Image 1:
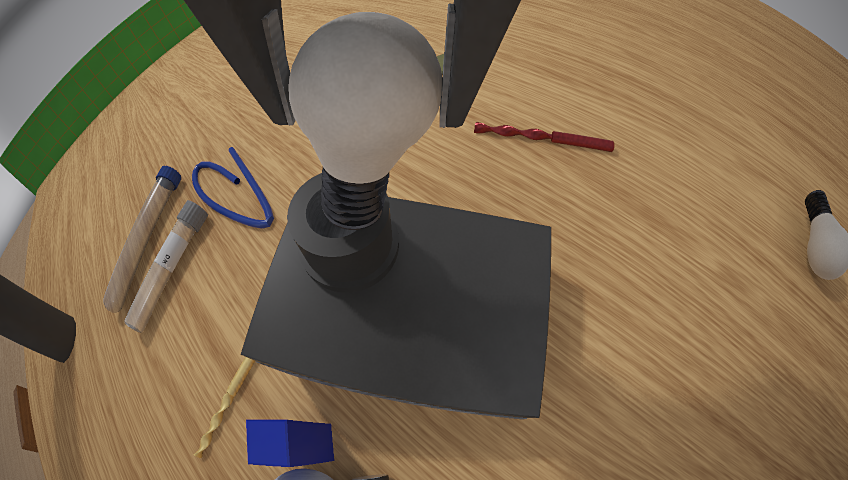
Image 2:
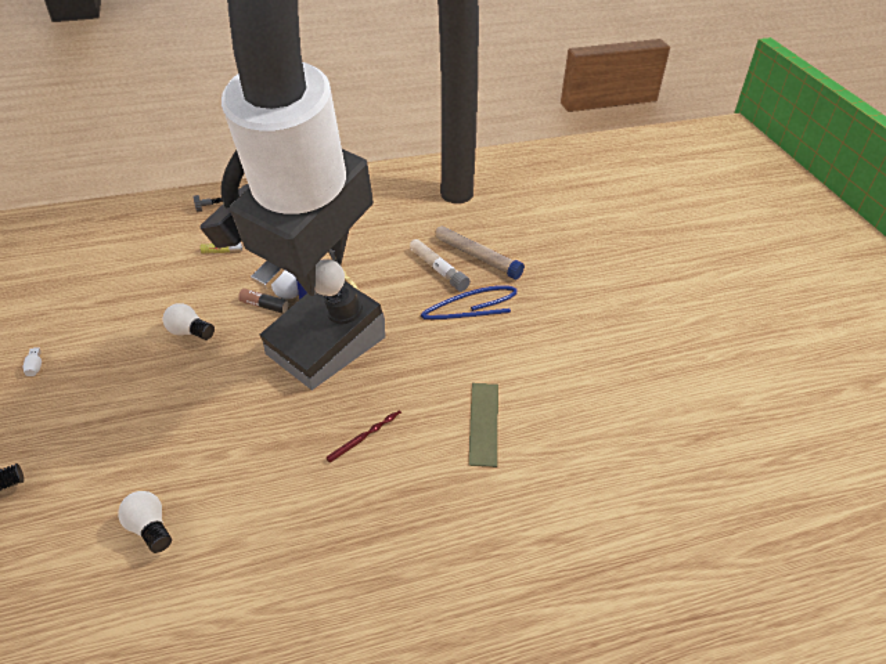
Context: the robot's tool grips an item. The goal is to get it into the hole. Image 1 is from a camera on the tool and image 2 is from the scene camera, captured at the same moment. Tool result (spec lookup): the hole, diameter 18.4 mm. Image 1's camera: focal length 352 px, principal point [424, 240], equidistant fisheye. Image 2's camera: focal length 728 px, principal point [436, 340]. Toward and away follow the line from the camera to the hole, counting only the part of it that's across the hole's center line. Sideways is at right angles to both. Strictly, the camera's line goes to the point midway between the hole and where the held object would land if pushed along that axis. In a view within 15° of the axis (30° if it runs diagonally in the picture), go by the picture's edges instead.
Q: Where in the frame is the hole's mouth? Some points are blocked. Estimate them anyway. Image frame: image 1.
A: [337, 209]
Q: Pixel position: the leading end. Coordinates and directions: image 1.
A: [352, 207]
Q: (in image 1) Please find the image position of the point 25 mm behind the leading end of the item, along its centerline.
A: [360, 131]
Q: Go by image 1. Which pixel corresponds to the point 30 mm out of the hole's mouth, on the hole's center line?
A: [314, 133]
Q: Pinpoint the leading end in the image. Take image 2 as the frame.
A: [334, 295]
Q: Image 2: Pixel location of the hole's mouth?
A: [339, 294]
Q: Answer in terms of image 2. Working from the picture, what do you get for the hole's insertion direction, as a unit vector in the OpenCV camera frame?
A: [0.12, 0.59, 0.80]
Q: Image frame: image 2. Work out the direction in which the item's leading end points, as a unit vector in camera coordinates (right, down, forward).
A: [0.05, 0.38, 0.93]
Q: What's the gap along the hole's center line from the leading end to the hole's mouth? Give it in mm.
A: 3 mm
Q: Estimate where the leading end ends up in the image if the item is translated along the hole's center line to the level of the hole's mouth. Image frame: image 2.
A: [335, 297]
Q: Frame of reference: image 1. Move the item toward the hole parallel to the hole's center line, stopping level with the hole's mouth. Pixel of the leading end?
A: [353, 213]
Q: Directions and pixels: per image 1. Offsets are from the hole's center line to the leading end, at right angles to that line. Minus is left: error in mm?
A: 4 mm
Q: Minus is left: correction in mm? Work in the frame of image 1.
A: -4 mm
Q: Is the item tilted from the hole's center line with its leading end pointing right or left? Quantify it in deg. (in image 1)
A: 13 degrees left
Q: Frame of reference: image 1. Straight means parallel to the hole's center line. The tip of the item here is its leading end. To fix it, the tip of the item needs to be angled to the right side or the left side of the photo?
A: It needs to be angled to the right side.
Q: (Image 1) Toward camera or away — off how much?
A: 3 mm toward the camera.
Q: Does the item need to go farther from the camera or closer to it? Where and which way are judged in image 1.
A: Farther from the camera, by 3 mm.
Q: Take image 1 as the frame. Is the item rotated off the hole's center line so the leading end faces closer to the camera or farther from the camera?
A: closer
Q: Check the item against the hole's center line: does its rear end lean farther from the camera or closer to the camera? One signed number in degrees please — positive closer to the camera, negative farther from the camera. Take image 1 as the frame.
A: -7
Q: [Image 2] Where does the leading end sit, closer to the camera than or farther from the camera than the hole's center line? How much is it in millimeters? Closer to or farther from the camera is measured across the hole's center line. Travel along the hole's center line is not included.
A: 2 mm closer
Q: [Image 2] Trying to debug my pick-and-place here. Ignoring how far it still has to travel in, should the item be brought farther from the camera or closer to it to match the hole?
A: Farther
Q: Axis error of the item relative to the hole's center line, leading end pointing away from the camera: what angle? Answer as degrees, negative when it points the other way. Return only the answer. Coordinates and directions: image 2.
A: 15
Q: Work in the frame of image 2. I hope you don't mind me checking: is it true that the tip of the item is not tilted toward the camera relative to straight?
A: Yes
